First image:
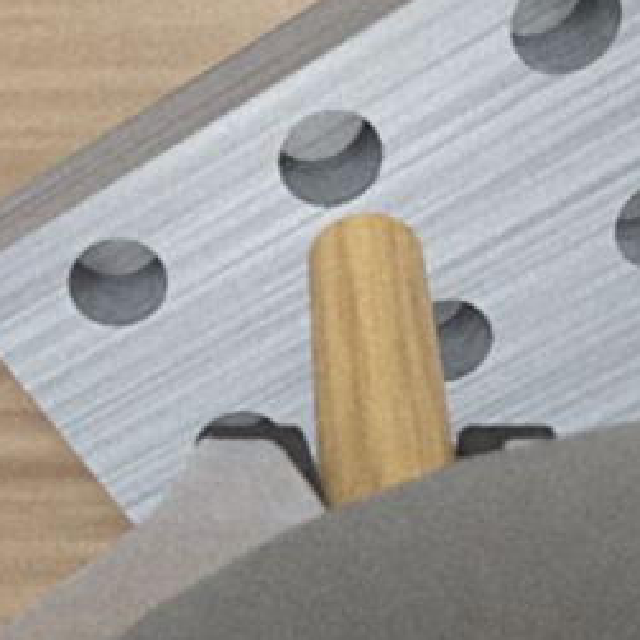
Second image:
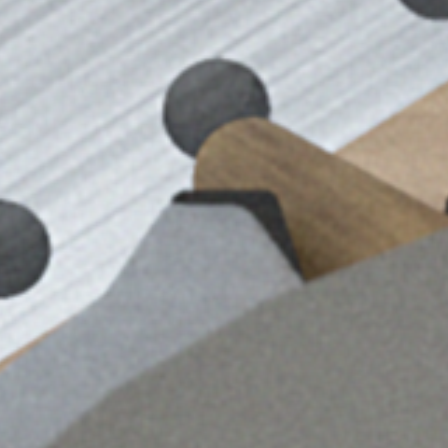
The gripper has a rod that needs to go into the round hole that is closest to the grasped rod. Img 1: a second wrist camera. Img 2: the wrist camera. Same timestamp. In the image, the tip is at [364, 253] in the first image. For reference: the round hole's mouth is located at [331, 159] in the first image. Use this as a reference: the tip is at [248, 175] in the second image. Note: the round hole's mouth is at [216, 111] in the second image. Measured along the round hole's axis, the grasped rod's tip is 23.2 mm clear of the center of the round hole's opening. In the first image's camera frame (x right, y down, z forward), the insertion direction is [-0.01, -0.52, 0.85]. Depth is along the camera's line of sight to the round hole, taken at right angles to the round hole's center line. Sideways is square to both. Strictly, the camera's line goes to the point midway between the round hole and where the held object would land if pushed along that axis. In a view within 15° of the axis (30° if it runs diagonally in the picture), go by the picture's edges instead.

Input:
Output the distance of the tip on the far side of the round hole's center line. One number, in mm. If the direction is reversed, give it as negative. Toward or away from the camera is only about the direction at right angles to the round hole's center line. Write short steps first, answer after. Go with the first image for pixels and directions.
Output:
The first image: tip at [364, 253], round hole at [331, 159]
The second image: tip at [248, 175], round hole at [216, 111]
Let g be the gap along the axis, d the offset away from the first image's camera, and s the offset to the right in the first image
s ≈ -0.1 mm
In the first image it looks 9.8 mm out along the axis: 0.42 g + 0.91 d = 9.8
In the second image it looks 6.7 mm out along the axis: 0.29 g - 0.96 d - 0.04 s = 6.7
Solving: g = 23.2 mm, d = 0.0 mm
Answer: 0.0

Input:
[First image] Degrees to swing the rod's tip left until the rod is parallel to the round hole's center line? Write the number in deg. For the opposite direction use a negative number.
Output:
8

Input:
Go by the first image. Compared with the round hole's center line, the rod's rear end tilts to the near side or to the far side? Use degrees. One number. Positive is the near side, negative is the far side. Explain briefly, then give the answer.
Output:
If it were straight, the rod would be seen about 29° from end-on
It's seen about 34° from end-on
Its rear end leans 34 - 29 = 5° to the far side, so its tip points to the near side
Answer: -5
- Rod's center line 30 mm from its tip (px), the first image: [385, 459]
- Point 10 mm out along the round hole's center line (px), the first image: [344, 196]
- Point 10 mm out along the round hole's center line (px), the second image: [228, 137]
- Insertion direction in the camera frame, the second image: [-0.02, -0.28, 0.96]
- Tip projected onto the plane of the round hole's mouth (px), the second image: [217, 110]
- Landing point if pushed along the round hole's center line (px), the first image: [329, 160]

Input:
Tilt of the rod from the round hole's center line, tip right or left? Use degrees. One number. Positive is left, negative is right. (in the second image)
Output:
8

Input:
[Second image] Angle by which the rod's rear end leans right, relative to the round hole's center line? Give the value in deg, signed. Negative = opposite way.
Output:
8
